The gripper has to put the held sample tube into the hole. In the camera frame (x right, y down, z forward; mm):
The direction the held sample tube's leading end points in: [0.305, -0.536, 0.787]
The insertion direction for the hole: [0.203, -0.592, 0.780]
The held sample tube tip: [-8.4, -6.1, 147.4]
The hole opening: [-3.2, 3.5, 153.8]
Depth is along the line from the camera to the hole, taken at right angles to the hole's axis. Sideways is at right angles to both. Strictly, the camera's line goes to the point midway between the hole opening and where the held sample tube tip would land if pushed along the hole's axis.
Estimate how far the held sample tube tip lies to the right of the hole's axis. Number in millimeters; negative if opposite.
-8.6
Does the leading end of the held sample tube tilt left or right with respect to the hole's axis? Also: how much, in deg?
right, 7 degrees
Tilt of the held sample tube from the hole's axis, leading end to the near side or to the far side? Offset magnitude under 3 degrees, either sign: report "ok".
ok
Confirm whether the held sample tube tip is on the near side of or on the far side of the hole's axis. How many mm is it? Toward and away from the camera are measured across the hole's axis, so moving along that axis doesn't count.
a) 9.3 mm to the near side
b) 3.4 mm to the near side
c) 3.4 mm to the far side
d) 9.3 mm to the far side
a
